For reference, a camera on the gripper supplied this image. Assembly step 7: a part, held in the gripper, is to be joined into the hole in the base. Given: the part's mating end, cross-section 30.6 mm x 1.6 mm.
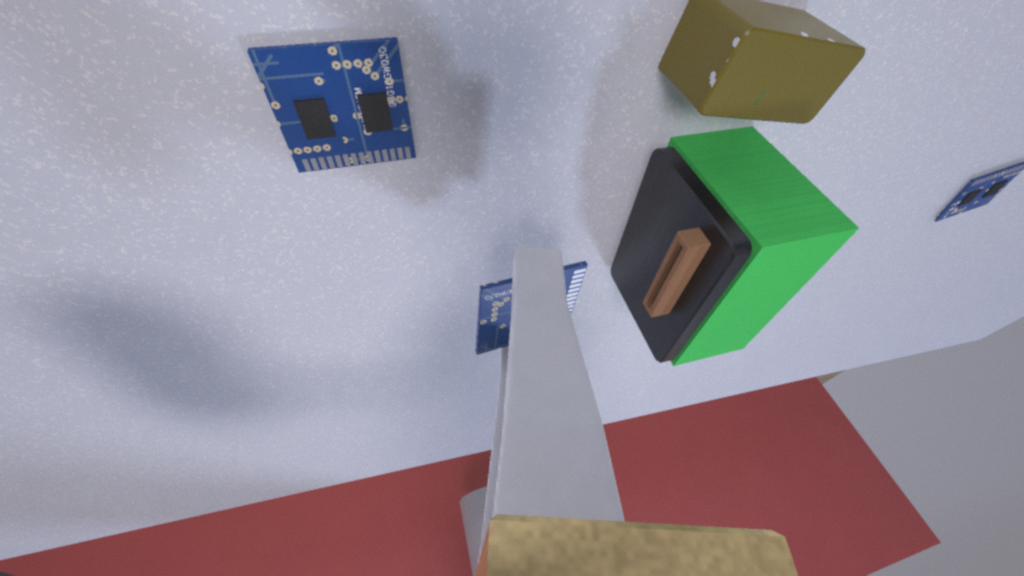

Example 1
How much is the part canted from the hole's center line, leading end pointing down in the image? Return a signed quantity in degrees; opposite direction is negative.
-3
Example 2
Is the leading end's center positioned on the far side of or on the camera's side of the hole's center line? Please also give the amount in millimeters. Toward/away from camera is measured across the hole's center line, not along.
2.3 mm to the camera's side
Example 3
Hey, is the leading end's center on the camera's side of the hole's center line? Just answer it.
yes
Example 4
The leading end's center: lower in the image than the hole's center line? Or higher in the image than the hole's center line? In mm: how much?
0.5 mm lower
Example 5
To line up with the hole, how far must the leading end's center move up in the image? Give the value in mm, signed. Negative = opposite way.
0.5
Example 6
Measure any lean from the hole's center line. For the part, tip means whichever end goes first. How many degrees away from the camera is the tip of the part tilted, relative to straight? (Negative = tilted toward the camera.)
7°
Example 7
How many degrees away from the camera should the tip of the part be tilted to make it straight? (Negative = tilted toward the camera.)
-7°
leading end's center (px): (575, 297)
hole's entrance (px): (662, 278)
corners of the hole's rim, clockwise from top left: (678, 240), (683, 247), (649, 310), (646, 303)
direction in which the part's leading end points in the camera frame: [0.92, -0.22, 0.32]
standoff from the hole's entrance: 30.8 mm
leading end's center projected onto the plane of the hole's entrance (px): (666, 278)
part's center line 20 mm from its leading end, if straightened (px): (511, 310)
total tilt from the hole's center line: 8°
